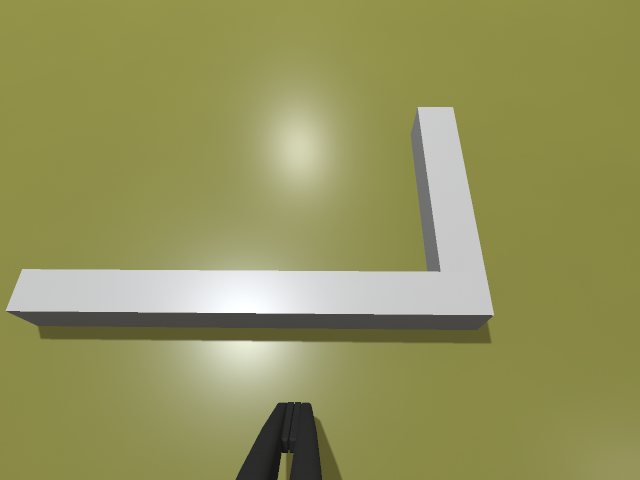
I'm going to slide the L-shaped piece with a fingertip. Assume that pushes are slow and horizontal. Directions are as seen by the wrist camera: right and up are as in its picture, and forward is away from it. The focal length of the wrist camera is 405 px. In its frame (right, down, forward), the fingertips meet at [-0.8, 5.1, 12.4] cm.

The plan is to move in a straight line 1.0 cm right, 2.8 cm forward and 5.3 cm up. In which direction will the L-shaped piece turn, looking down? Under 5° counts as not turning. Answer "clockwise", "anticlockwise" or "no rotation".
no rotation

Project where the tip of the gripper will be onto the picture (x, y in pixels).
[326, 237]

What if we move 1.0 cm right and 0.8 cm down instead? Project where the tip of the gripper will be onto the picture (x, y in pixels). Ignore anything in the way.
[328, 433]

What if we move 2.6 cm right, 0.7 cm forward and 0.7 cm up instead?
[375, 378]
